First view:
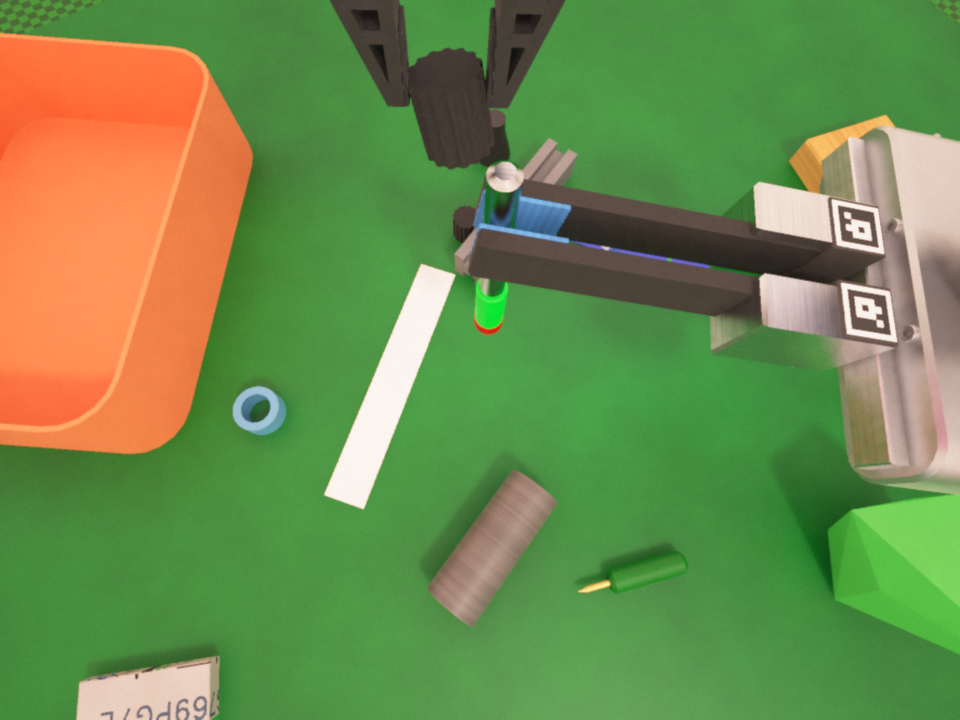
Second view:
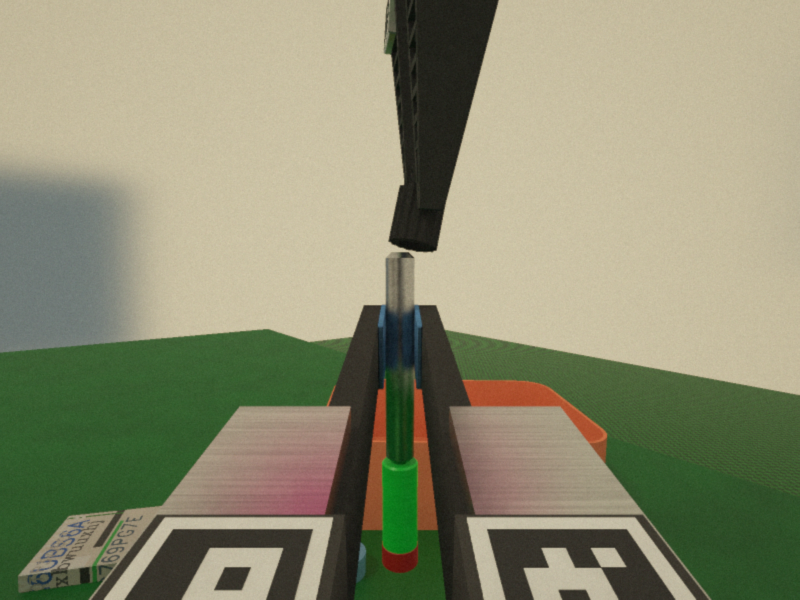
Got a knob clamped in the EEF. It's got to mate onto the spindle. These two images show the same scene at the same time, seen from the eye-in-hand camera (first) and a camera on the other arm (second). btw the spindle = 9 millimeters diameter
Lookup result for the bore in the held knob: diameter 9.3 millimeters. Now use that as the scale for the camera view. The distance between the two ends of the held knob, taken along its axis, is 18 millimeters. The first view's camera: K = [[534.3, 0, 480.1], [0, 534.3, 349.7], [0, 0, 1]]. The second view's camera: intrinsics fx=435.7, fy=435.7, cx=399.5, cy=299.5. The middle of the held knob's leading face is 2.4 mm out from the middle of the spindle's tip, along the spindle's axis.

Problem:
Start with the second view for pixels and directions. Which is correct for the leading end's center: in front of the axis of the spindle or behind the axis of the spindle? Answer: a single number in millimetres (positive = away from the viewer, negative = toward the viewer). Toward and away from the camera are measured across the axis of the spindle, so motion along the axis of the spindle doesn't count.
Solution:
11.4
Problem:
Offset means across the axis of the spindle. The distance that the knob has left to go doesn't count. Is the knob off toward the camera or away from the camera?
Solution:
away from the camera
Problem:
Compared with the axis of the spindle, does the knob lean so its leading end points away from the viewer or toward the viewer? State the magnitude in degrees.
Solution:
Toward, 12 degrees
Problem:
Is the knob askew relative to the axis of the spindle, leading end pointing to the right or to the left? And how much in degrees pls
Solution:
Left, 11 degrees
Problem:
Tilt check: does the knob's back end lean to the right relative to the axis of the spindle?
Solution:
Yes
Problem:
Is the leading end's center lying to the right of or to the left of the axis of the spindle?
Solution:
Right
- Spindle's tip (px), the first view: (505, 171)
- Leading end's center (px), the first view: (459, 145)
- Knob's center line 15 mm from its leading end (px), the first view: (447, 86)
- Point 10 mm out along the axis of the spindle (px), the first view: (508, 142)
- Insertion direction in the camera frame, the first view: [-0.03, 0.31, 0.95]
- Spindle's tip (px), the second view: (399, 252)
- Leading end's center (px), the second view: (412, 245)
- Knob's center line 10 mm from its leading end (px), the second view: (418, 216)
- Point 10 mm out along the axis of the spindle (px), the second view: (399, 218)
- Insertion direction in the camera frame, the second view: [0.00, 1.00, 0.09]
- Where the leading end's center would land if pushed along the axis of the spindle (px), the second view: (412, 252)
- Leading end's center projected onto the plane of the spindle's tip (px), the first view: (460, 151)
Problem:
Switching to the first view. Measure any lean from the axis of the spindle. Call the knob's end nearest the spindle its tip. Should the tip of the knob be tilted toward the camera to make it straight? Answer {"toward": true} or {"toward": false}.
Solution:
{"toward": false}
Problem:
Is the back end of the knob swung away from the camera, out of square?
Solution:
Yes
